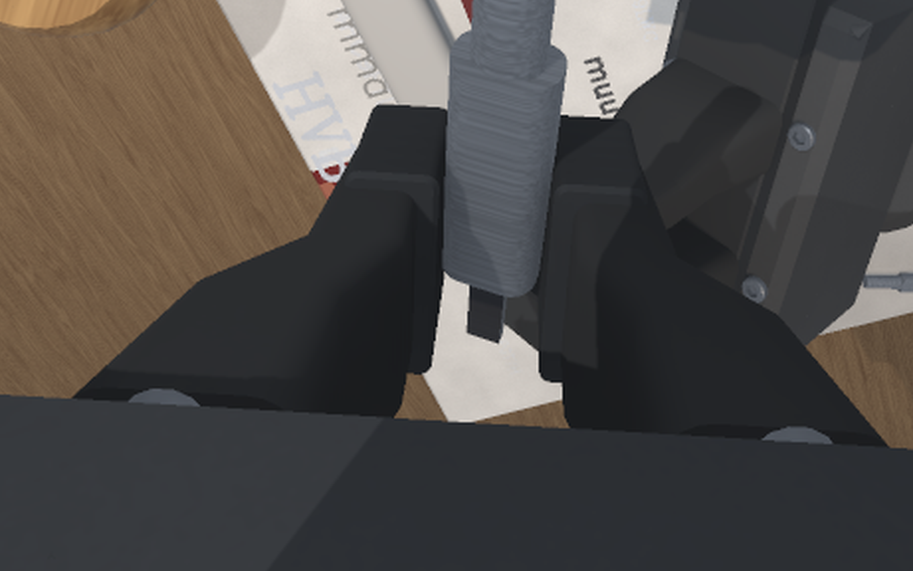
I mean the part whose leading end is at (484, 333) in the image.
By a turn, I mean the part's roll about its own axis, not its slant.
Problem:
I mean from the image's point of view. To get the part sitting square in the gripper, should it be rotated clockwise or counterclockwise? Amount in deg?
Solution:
Counterclockwise, 16°
